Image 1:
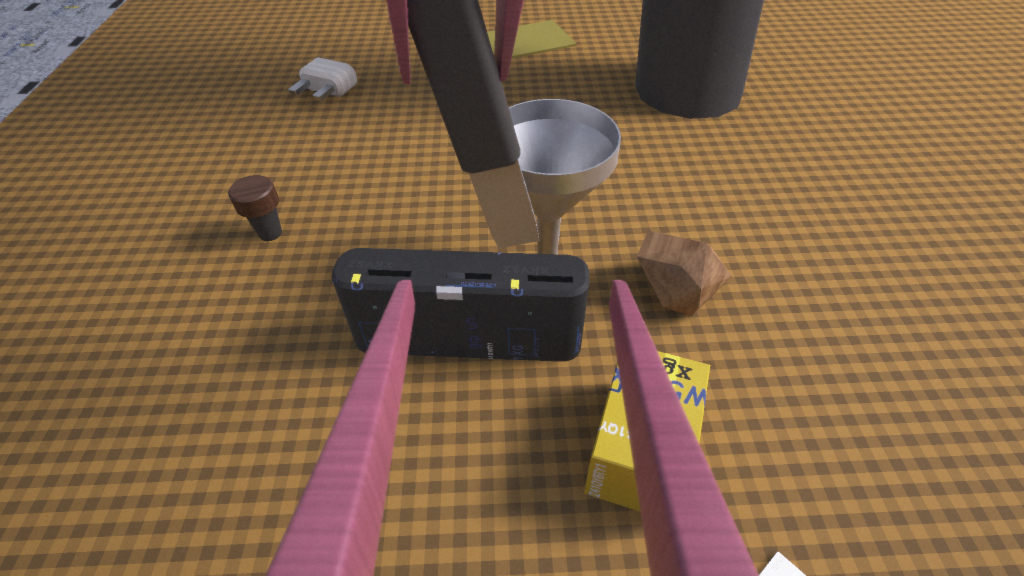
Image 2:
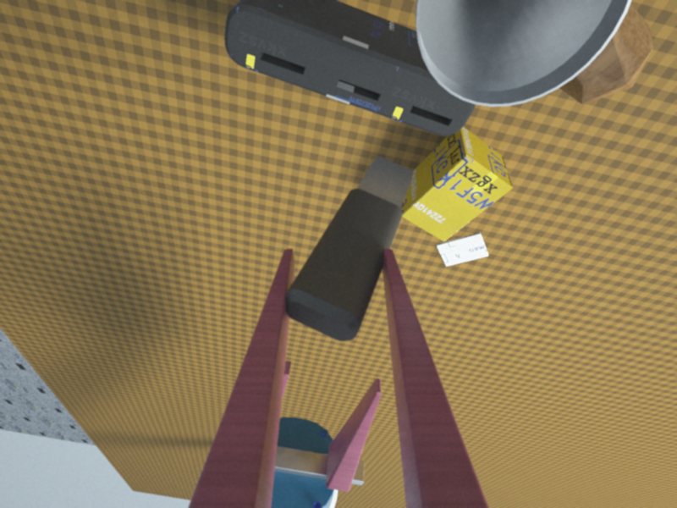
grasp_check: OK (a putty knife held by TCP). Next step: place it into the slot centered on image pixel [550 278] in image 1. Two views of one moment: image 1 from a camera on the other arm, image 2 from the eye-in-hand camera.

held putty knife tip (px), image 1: (518, 244)
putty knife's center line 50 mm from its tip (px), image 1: (478, 121)
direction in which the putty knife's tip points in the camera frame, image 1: [0.26, 0.71, 0.66]
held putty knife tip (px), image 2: (395, 164)
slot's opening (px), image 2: (431, 116)
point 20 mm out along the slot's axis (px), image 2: (433, 139)
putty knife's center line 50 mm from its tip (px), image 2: (362, 231)
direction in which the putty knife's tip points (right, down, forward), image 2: [0.31, -0.59, 0.74]
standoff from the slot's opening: 29 mm
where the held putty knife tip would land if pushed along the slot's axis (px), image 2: (395, 128)
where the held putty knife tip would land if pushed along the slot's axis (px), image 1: (519, 297)
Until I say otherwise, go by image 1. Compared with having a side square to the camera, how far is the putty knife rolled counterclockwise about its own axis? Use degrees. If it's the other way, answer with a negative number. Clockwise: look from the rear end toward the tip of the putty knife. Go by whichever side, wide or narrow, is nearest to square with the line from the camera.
-13
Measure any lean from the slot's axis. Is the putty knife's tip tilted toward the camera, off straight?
Yes.
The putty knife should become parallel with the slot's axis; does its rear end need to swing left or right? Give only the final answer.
right
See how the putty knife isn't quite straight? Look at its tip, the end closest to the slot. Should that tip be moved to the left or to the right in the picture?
Left
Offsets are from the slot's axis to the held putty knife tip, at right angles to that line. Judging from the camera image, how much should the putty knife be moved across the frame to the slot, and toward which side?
12 mm toward the right
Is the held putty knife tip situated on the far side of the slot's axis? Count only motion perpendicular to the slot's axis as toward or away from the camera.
no
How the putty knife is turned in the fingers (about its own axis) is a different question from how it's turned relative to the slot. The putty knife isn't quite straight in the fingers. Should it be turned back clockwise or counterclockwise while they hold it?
It should be turned back counterclockwise, 17 degrees.
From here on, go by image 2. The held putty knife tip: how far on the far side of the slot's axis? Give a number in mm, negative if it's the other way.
4
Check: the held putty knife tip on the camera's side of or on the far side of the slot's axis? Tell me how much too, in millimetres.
far side, 4 mm
